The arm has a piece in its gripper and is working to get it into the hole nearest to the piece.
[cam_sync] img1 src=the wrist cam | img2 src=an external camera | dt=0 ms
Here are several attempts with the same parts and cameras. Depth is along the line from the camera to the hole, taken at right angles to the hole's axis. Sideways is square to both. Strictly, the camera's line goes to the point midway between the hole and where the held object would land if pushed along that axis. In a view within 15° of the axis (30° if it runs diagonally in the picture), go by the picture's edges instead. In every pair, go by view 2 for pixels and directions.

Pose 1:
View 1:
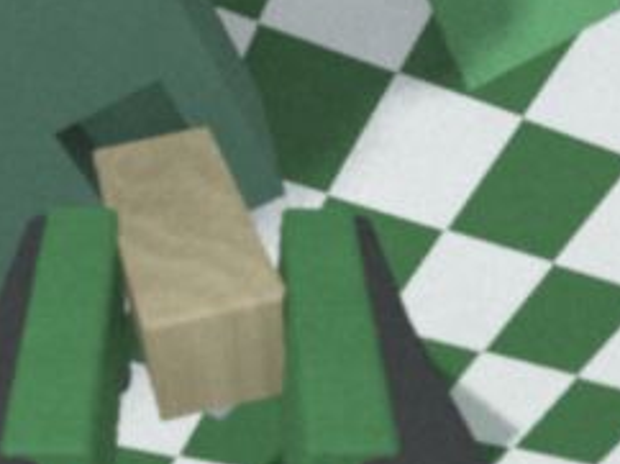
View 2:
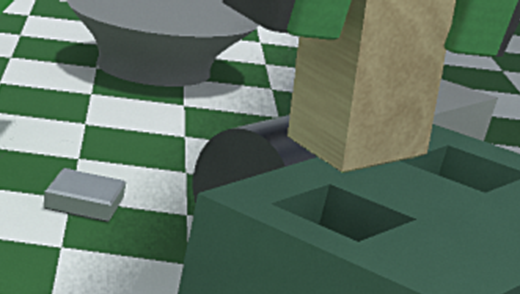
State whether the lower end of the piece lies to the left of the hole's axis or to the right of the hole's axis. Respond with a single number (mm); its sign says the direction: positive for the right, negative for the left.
-0.9
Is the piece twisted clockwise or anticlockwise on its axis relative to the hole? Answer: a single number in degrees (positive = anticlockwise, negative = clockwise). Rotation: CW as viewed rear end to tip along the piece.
-21.1
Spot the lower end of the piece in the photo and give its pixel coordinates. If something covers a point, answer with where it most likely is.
[355, 148]

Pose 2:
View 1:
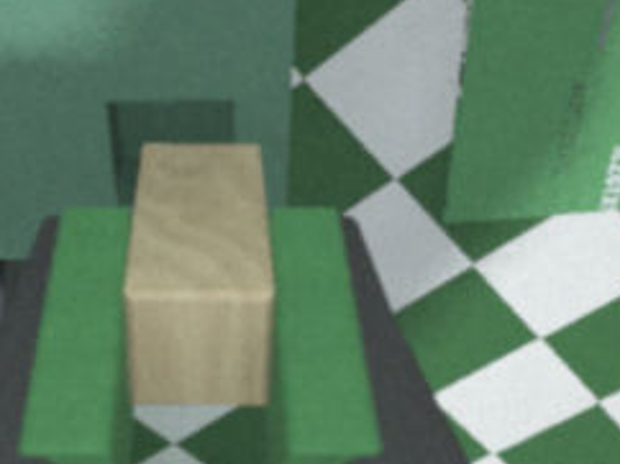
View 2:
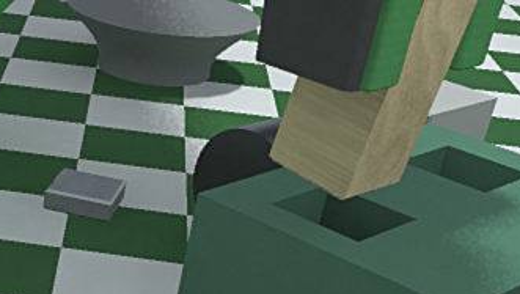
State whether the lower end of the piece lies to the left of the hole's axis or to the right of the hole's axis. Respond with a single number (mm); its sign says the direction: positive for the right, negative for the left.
-3.3
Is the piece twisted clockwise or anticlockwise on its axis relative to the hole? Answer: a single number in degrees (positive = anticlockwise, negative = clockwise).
-1.3
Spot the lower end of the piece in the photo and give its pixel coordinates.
[332, 172]

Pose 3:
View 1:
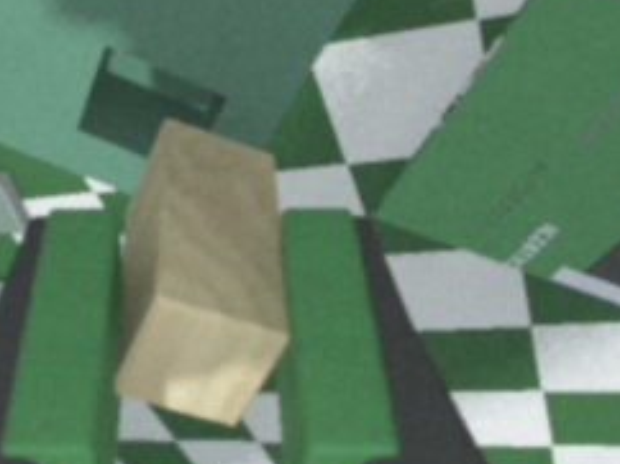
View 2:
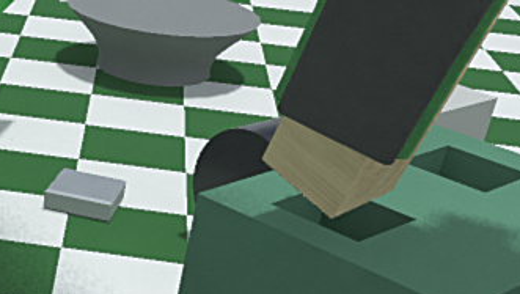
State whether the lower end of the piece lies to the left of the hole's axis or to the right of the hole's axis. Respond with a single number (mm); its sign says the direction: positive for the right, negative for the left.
-4.1
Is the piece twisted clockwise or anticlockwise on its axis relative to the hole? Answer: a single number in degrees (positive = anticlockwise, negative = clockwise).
-1.2
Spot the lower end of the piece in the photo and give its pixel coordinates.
[325, 178]

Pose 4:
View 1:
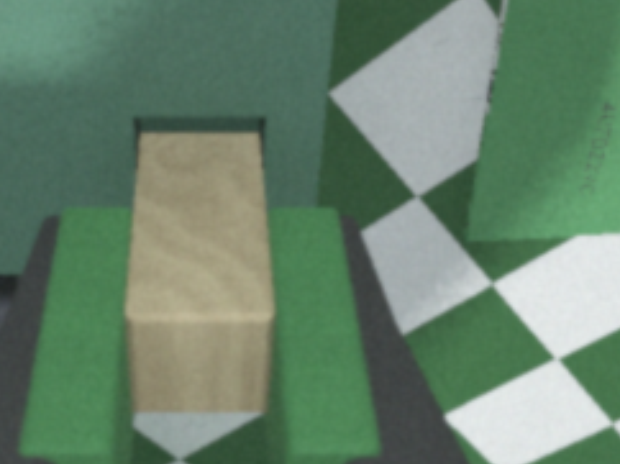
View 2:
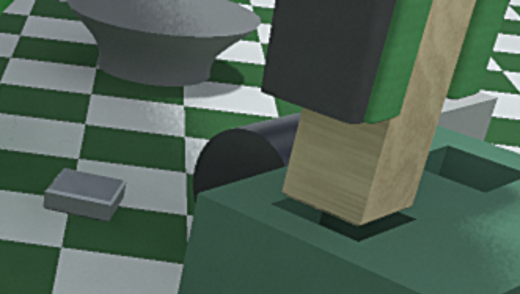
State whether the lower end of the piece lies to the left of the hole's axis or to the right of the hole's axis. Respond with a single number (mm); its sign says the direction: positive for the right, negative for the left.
0.0
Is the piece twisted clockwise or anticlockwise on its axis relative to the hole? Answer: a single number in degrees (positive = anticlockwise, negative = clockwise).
0.0
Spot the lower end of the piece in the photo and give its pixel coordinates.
[345, 202]
